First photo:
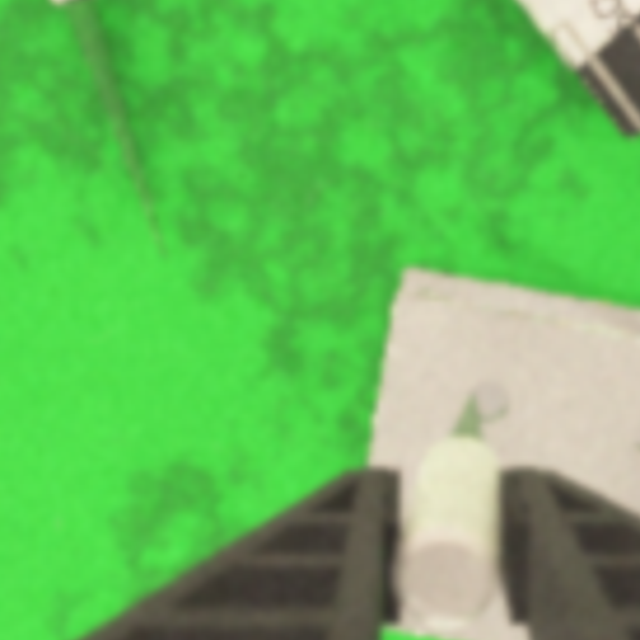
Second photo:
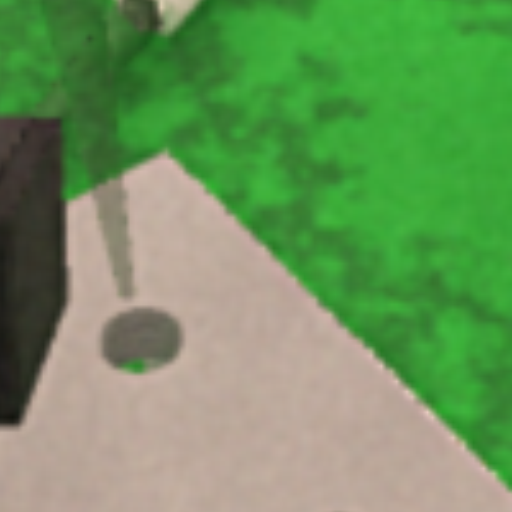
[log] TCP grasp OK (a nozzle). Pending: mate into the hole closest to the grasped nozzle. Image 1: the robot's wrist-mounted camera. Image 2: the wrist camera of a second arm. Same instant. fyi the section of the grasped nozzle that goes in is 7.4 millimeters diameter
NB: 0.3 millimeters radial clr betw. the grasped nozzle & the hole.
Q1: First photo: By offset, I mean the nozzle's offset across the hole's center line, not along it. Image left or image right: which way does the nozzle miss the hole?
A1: Image left
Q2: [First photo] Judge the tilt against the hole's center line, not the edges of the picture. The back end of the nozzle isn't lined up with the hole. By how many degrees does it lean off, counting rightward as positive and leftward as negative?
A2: -3°
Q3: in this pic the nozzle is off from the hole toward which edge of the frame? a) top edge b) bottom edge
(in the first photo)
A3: a
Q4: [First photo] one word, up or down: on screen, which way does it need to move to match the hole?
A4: down
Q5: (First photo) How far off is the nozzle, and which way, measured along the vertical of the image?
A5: 1.3 mm toward the top
